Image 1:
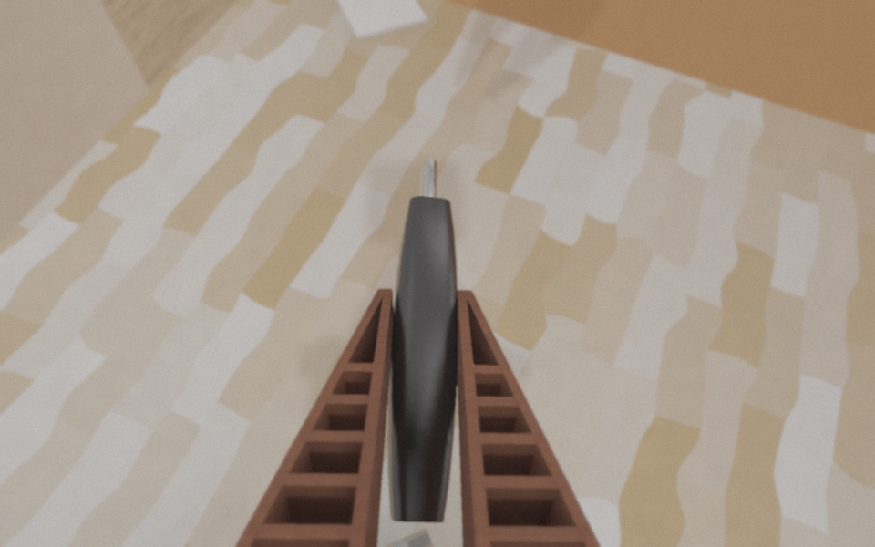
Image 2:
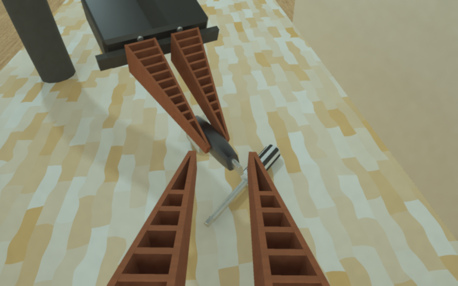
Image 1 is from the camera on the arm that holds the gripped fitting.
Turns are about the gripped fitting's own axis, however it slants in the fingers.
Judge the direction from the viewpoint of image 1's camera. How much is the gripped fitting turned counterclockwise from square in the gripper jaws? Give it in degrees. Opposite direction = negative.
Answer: -7
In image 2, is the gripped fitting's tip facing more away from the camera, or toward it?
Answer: toward
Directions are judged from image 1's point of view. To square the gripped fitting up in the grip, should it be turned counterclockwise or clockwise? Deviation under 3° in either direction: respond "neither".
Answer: counterclockwise
